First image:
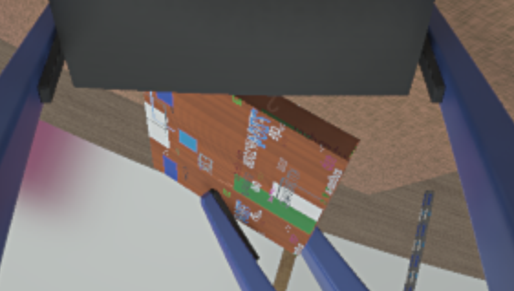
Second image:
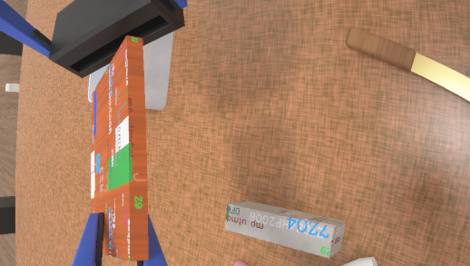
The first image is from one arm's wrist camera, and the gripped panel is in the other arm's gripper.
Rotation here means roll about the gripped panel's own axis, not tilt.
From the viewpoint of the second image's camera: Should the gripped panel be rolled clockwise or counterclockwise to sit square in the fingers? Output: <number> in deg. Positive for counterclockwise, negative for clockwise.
+17

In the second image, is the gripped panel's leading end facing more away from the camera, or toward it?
Away

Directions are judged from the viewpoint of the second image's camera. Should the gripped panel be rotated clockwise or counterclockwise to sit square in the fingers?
Counterclockwise

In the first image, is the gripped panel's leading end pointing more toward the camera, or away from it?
Toward
